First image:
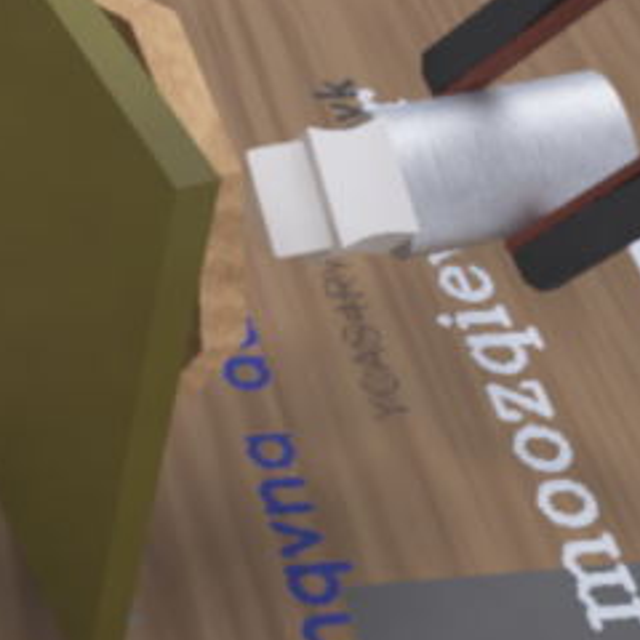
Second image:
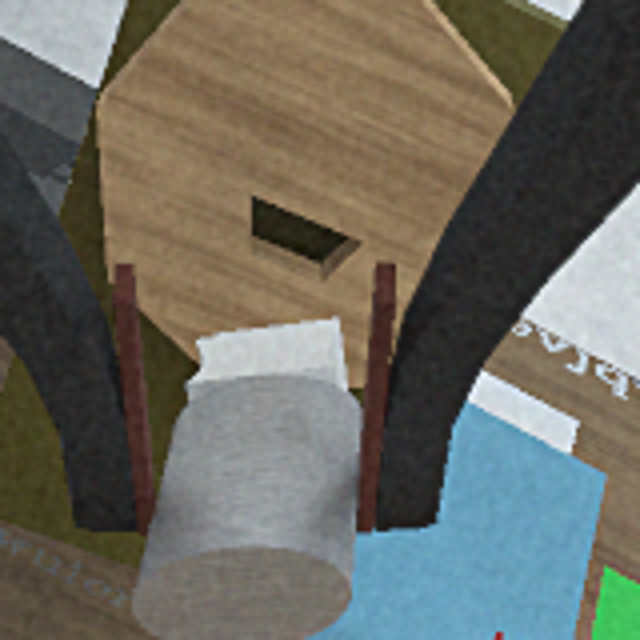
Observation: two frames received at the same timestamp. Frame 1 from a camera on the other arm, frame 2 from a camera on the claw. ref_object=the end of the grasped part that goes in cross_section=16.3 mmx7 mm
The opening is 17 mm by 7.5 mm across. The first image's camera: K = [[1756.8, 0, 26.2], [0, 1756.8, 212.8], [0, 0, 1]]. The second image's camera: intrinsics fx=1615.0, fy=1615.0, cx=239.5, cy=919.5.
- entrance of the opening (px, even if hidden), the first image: (135, 210)
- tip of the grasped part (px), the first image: (252, 210)
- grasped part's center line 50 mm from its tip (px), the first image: (548, 153)
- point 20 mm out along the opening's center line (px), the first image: (261, 180)
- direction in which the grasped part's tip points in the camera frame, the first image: [-0.94, 0.17, -0.28]
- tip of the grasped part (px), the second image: (279, 350)
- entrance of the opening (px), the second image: (296, 243)
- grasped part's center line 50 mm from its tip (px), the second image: (249, 547)
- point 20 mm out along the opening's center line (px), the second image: (296, 308)
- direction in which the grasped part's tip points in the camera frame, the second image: [0.09, -0.69, 0.72]
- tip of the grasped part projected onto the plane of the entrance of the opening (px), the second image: (281, 284)
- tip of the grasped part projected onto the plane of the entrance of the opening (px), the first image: (129, 240)

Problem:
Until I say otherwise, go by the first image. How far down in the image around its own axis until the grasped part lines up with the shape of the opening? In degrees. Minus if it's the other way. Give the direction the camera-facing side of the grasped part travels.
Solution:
-31

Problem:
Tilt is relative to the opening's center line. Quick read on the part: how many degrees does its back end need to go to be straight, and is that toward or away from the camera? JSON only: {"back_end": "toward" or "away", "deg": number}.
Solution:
{"back_end": "away", "deg": 3}

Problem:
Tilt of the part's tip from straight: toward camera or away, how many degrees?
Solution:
Away, 3°

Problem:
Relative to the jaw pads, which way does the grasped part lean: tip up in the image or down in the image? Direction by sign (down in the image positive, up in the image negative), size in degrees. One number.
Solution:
-5

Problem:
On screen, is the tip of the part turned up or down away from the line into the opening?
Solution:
up

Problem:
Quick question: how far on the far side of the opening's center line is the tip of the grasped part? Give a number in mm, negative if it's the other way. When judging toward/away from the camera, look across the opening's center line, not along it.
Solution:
+4.7

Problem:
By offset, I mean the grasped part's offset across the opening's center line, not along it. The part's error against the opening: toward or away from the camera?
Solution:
Away

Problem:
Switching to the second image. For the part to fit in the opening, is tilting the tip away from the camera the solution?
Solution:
No

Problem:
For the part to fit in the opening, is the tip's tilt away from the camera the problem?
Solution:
Yes
